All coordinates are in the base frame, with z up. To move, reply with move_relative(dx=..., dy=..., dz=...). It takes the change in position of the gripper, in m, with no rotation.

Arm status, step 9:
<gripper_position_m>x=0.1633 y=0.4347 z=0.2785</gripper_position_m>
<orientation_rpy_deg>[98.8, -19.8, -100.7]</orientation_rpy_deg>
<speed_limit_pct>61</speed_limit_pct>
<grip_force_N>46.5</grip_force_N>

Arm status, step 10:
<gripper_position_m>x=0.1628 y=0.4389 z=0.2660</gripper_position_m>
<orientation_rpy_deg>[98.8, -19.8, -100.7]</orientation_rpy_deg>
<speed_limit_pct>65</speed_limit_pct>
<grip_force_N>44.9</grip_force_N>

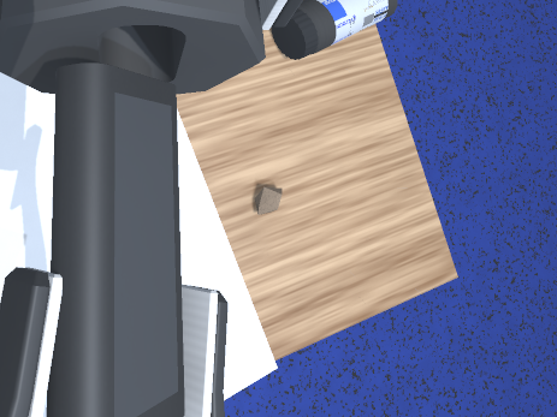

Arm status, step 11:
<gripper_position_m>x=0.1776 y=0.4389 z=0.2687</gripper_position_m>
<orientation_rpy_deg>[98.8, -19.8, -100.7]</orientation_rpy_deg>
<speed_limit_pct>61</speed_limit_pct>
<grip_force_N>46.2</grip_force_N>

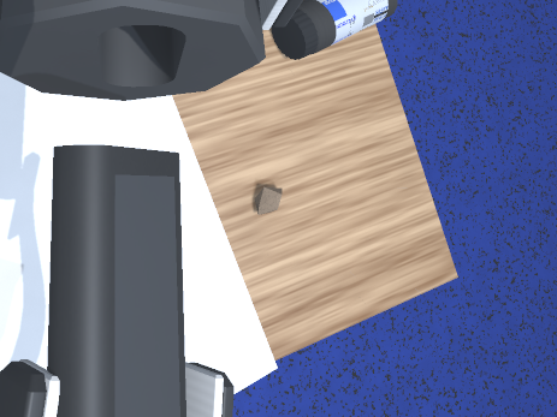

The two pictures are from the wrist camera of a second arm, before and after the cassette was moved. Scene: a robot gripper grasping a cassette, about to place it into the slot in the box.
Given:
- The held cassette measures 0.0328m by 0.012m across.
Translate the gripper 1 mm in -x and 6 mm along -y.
move_relative(dx=-0.0010, dy=-0.0060, dz=0.0000)
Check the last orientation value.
[98.8, -19.8, -100.7]
